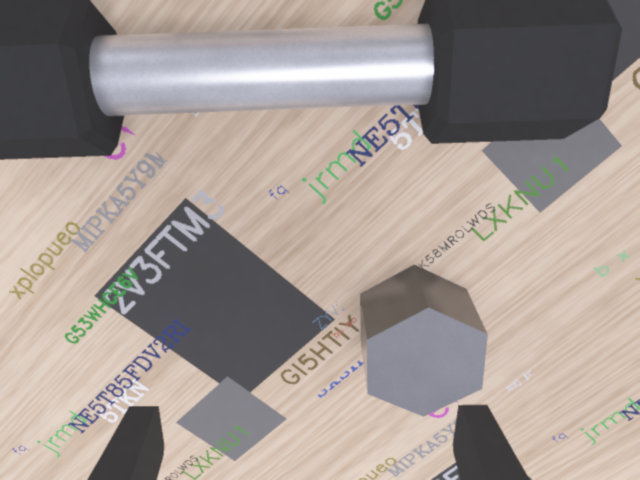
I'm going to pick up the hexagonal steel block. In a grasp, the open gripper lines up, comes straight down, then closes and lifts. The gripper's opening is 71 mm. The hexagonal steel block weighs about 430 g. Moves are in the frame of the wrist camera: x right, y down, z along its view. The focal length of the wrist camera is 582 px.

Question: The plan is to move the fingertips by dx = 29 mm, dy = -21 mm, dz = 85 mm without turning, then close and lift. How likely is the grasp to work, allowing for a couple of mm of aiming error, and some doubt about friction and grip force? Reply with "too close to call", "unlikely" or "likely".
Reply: too close to call
